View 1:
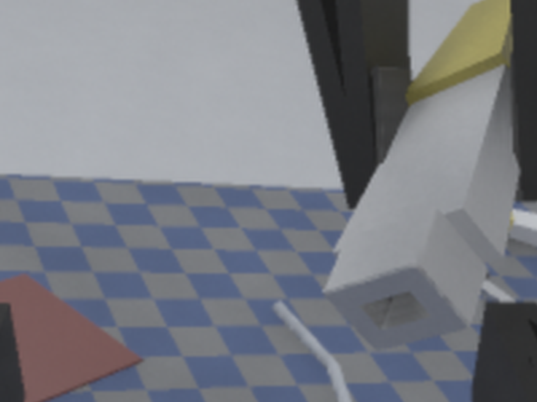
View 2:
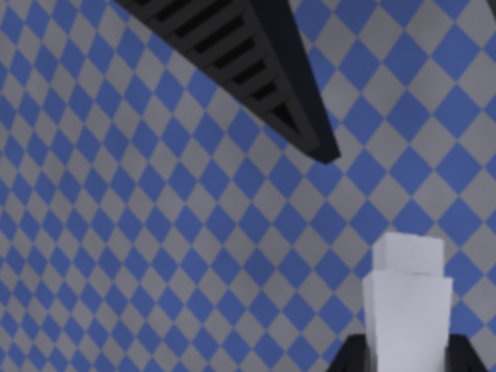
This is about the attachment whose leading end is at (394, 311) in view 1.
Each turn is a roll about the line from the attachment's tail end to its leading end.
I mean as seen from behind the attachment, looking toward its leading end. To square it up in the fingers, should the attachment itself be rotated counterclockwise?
yes

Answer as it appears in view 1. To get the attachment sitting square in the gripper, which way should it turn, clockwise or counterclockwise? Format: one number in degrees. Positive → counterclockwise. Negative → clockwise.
-20
